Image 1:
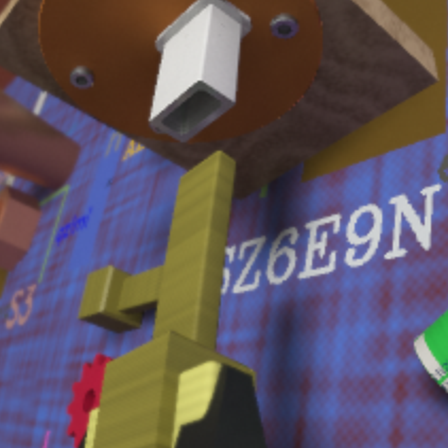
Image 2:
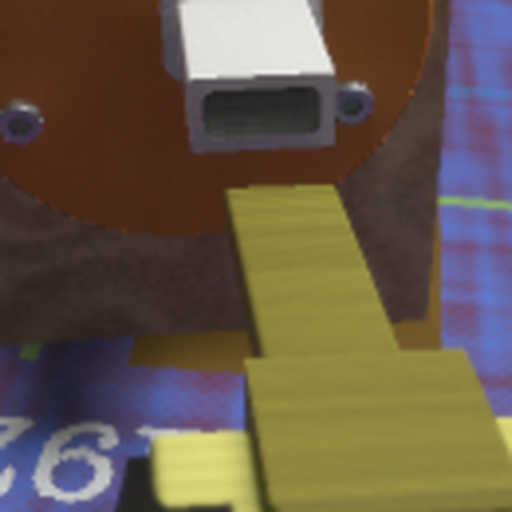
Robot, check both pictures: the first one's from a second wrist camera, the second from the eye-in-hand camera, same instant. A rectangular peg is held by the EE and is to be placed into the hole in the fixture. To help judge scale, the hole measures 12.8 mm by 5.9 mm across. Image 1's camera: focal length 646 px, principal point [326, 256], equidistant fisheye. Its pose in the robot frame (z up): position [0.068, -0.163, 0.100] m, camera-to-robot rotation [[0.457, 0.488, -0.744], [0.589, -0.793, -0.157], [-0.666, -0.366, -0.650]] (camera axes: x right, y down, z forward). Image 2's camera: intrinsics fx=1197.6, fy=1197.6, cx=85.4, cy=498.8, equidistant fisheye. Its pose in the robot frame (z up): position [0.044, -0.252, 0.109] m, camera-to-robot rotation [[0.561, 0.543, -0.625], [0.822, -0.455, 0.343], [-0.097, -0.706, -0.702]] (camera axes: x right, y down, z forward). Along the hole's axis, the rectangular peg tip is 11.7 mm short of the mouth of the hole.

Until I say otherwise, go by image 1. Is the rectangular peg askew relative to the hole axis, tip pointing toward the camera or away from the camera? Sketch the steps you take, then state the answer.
Tip at [207, 171]
50 mm back along its center line: [172, 435]
If it were straight, that would be at [189, 443]
The difference has a component of 5.6 px toward the camera
At about 1.74 px/mm, that's 5.6 / 1.74 = 3.2 mm
Its rear end leans asin(3.2 / 50) = 4° that way, so its tip points away from the camera
=> Away

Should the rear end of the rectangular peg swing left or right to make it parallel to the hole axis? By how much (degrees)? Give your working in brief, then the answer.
Tip at [207, 171]
50 mm back along its center line: [172, 435]
If it were straight, that would be at [189, 443]
The difference has a component of 17.3 px left
At about 6.94 px/mm, that's 17.3 / 6.94 = 2.5 mm
Its rear end leans asin(2.5 / 50) = 3° that way, so its tip points right
=> Right, 3 degrees

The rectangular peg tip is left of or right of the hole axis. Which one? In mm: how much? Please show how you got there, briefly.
Tip at [207, 171], hole at [191, 113]
Gap along the axis ≈ 11.7 mm
Pushed straight in, it lands at [212, 124]
Its miss has a component of 22.3 px right
Scale that way ≈ 5.18 px/mm
Offset = 22.3 / 5.18 = 4.3 mm
=> Right, 4.3 mm

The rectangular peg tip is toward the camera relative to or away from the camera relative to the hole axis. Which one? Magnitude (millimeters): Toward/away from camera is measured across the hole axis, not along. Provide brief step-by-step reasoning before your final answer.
Image 1: tip at [207, 171], hole at [191, 113]
Image 2: tip at [279, 206], hole at [262, 112]
Let g be the gap along the axis, d the offset away from image 1's camera, and s the offset to the right in image 1
s ≈ 4.3 mm
In image 1 it looks 10.1 mm out along the axis: 0.73 g + 0.69 d - 0.02 s = 10.1
In image 2 it looks -0.5 mm across the axis (right is positive): -0.91 d + 0.41 s = -0.5
Solving: g = 11.6 mm, d = 2.5 mm
=> Away, 2.5 mm
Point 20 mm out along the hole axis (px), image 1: [180, 197]
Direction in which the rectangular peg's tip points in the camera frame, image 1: [0.00, -0.82, 0.58]
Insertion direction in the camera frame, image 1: [-0.03, -0.86, 0.52]
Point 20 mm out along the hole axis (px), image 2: [285, 207]
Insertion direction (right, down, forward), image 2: [0.02, -0.71, 0.71]
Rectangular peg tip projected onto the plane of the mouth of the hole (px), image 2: [267, 152]
